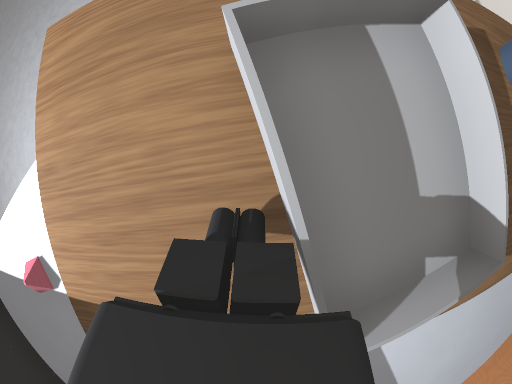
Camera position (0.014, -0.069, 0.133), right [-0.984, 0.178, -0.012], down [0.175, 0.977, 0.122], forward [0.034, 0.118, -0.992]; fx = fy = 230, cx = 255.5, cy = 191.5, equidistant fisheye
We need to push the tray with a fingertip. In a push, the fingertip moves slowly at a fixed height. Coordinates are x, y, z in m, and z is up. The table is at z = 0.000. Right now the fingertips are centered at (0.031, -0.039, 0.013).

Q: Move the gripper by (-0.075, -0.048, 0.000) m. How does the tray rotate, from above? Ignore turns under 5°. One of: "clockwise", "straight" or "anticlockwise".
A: clockwise

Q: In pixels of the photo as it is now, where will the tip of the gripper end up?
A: (357, 114)

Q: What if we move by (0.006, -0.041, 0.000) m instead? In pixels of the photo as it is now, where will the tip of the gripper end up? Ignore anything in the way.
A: (213, 151)
